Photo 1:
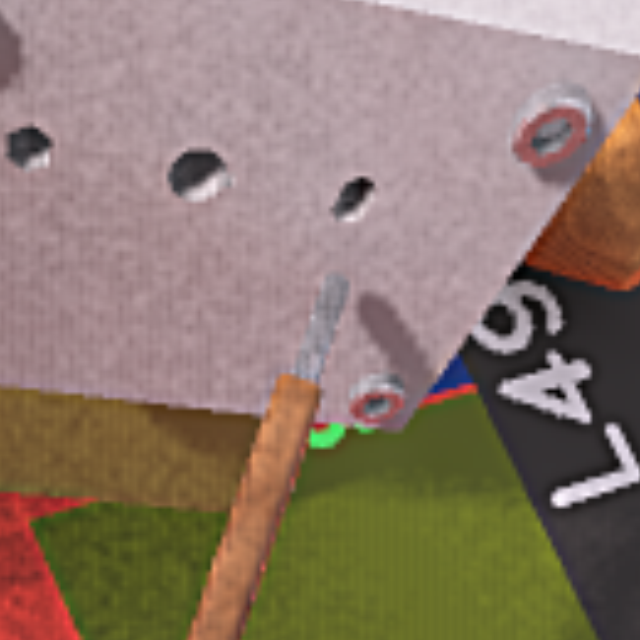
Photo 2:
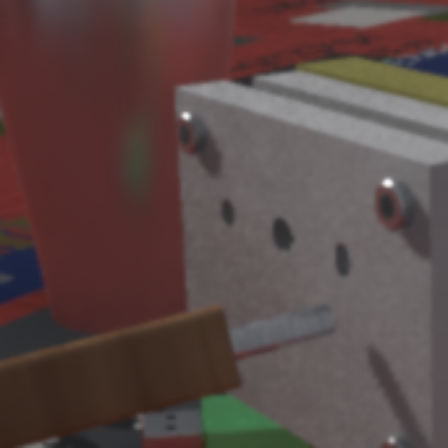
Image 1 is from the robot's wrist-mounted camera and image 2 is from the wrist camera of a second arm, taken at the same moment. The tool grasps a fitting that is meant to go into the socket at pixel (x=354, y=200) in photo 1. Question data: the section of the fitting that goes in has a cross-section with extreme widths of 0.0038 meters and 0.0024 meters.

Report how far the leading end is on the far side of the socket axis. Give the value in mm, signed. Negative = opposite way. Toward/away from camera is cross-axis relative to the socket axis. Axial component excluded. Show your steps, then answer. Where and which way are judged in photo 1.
Photo 1: leading end at [335, 288], socket at [354, 200]
Photo 2: leading end at [331, 318], socket at [342, 260]
Let g be the gap along the axis, d the offset away from photo 1's camera, and s the offset to the right in photo 1
s ≈ -2.0 mm
In photo 1 it looks 6.0 mm out along the axis: 0.72 g + 0.69 d + 0.01 s = 6.0
In photo 2 it looks 6.4 mm across the axis (down is positive): 1.0 d - 0.1 s = 6.4
Solving: g = 2.4 mm, d = 6.2 mm
=> 6.2
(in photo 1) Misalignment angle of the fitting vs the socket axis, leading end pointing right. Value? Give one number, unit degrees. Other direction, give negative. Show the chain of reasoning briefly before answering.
Leading end at [335, 288]
30 mm back along its center line: [229, 598]
If it were straight, that would be at [356, 602]
The difference has a component of 127.6 px left
At about 11.9 px/mm, that's 127.6 / 11.9 = 10.7 mm
Its tail end leans asin(10.7 / 30) = 21° that way, so its leading end points right
=> 21
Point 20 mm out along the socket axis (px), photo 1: [369, 417]
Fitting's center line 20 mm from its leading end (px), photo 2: [164, 363]
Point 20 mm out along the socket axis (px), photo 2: [191, 294]
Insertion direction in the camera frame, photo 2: [0.79, -0.17, 0.59]
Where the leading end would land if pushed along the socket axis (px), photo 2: [348, 314]
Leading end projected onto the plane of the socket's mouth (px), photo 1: [334, 264]
